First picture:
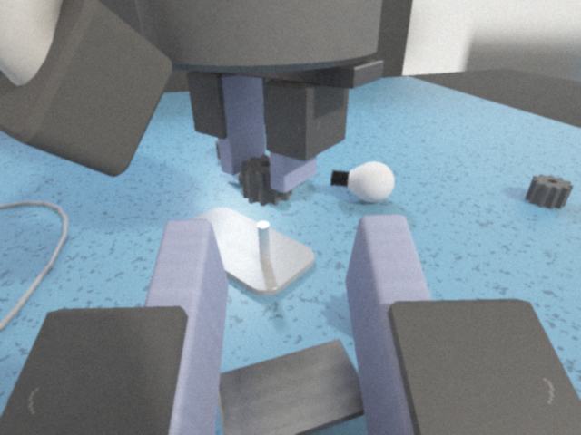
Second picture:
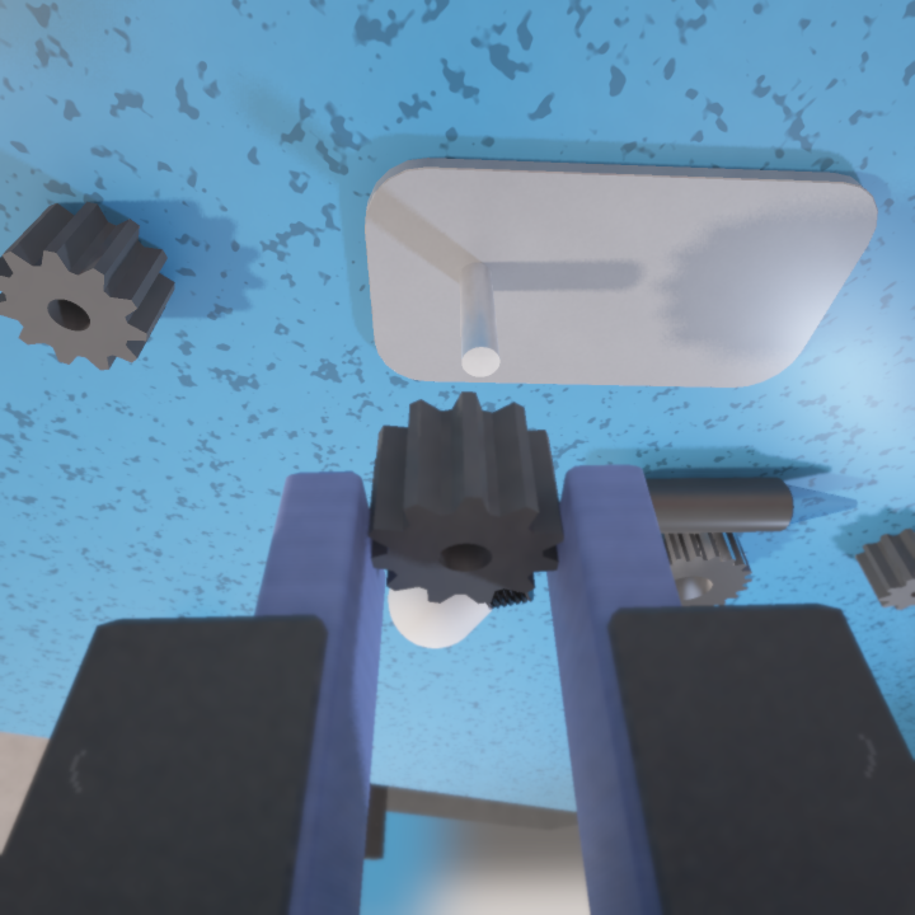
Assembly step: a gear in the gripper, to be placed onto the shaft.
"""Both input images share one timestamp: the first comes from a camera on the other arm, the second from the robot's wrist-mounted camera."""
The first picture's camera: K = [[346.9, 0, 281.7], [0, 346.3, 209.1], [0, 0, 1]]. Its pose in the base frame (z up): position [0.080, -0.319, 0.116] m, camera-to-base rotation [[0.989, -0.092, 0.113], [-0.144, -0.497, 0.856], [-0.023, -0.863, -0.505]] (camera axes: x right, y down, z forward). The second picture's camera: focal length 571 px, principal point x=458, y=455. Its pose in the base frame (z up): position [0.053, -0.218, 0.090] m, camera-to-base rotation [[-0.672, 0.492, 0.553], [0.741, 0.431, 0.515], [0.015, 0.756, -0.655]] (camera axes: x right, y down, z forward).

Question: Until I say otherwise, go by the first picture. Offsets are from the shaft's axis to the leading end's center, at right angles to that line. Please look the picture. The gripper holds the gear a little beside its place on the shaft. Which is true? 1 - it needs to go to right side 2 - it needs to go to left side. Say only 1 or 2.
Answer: 2

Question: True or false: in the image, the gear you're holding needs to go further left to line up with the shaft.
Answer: True

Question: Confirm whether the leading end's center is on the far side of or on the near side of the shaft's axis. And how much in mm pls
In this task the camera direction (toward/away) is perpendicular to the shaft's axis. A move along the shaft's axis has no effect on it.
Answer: near side, 1.2 mm
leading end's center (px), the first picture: x=267, y=194
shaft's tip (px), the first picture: x=263, y=224
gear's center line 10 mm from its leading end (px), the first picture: x=266, y=174
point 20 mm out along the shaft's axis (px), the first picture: x=260, y=187
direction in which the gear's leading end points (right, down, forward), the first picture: [0.03, 0.86, 0.51]
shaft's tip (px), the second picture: x=480, y=362
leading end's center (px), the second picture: x=462, y=456
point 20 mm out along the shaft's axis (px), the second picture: x=487, y=469
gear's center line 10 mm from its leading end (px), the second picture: x=464, y=521
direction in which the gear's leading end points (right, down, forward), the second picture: [-0.02, -0.75, 0.66]
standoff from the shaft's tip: 16.9 mm
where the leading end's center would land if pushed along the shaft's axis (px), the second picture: x=460, y=368
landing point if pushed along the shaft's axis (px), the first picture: x=269, y=225
